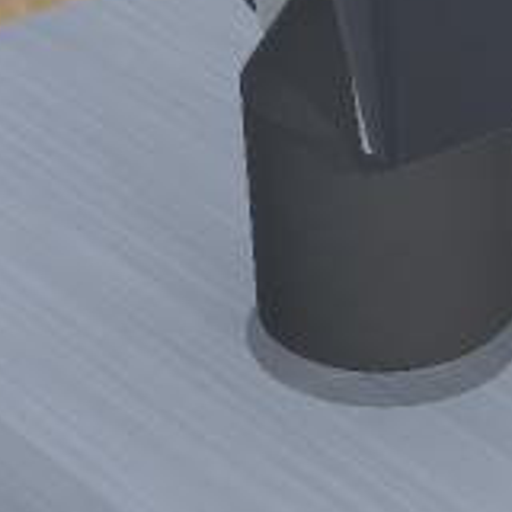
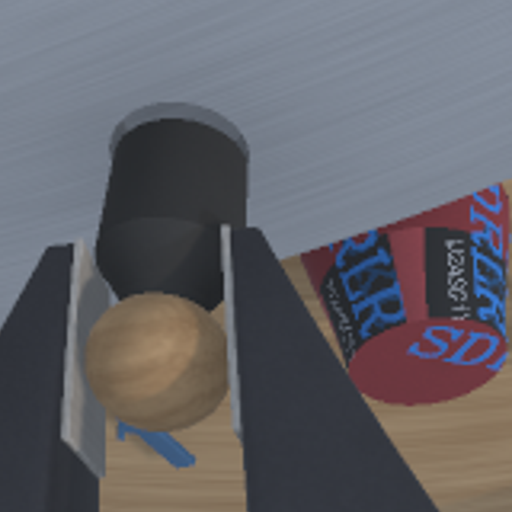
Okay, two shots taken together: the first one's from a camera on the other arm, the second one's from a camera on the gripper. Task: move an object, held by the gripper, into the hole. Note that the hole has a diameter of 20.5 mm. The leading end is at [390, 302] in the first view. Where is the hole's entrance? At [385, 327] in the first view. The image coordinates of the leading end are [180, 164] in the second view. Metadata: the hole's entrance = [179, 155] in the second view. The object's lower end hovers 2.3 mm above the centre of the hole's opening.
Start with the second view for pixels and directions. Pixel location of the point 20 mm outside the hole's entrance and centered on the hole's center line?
[170, 254]

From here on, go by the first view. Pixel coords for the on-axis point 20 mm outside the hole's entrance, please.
[385, 88]

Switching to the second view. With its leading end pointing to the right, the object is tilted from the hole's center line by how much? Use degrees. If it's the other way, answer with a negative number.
1

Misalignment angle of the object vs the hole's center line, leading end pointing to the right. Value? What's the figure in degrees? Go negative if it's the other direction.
1

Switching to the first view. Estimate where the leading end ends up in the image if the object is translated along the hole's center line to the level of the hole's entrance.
[390, 329]

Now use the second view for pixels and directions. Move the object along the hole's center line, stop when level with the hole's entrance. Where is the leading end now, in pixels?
[181, 154]

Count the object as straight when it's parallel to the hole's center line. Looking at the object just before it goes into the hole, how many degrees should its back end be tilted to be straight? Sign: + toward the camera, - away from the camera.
+3°

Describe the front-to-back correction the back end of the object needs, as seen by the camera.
Leaning toward the camera

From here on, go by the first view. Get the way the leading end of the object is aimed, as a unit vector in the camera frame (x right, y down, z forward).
[0.02, 0.91, 0.41]

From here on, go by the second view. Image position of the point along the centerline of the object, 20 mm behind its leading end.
[168, 270]

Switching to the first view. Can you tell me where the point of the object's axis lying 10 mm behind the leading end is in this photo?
[383, 183]

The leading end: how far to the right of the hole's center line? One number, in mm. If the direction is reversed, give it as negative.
0.3
